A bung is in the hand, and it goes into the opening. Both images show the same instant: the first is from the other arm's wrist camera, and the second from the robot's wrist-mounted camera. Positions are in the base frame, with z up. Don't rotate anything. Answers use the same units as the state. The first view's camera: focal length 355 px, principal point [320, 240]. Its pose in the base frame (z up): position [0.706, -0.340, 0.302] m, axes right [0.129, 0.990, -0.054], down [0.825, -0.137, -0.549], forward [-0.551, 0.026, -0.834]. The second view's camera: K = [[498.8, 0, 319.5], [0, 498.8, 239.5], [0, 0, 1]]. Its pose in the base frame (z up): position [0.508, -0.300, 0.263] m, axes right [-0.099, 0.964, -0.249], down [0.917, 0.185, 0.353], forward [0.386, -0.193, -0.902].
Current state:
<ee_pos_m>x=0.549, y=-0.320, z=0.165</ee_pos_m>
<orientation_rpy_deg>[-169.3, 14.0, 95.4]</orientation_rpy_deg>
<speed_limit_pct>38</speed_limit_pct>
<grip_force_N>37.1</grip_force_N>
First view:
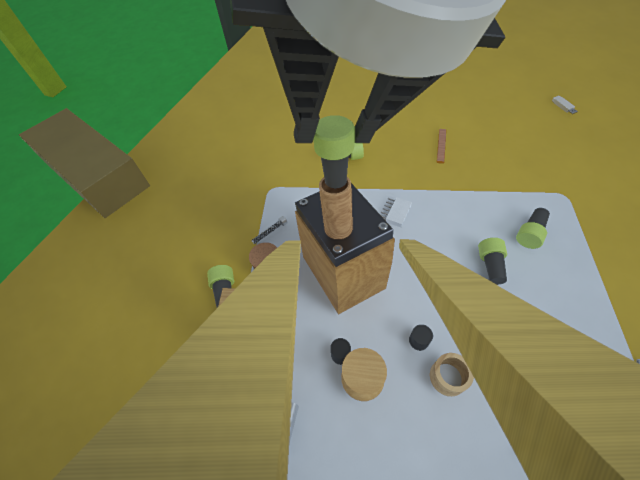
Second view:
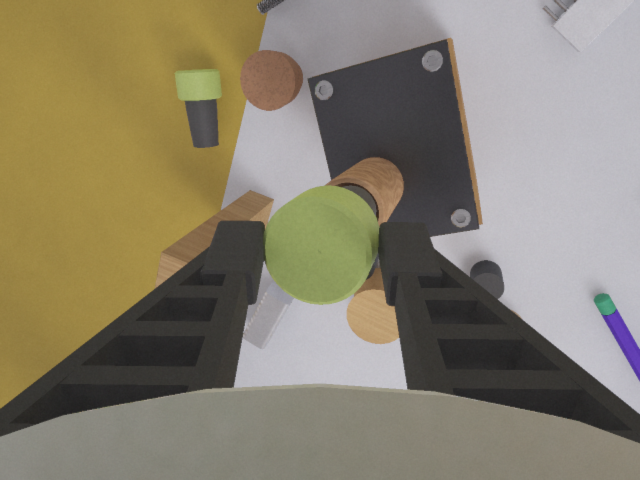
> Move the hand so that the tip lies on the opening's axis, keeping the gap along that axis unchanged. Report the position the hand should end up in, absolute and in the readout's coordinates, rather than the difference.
x=0.550, y=-0.321, z=0.165
